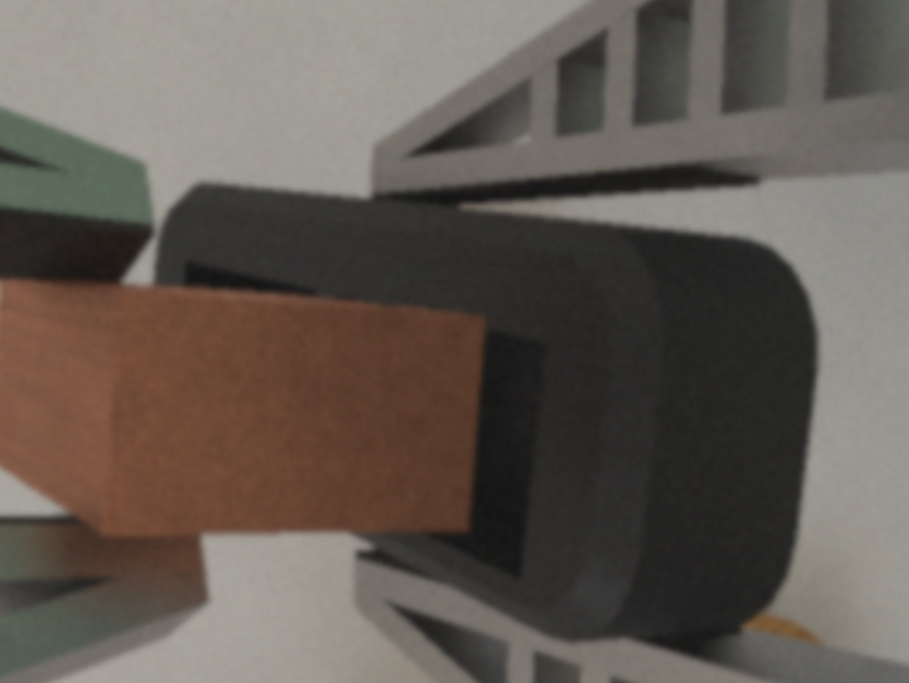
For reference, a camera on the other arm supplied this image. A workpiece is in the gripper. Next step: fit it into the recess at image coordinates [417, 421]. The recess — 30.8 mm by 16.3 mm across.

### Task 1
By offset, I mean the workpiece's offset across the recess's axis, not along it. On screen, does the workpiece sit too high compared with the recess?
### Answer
Yes
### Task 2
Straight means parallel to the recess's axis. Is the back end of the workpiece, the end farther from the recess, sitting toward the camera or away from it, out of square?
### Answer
Away from it
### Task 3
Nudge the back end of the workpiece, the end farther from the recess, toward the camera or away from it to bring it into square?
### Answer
Toward the camera
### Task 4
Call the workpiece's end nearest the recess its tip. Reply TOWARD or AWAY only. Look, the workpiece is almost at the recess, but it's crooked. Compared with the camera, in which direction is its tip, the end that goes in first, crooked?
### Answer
TOWARD
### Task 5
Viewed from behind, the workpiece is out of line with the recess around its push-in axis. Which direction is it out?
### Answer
Counterclockwise
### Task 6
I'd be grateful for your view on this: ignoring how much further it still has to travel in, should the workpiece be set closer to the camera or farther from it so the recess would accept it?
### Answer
farther
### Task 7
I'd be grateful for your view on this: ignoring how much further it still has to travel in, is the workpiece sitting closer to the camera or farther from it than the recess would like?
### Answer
closer
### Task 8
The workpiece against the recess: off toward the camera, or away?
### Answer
toward the camera
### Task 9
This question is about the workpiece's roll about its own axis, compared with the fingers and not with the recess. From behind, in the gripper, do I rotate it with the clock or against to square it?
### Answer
against
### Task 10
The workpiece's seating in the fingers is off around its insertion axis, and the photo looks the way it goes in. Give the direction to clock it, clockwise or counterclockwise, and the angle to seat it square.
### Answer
counterclockwise, 30°
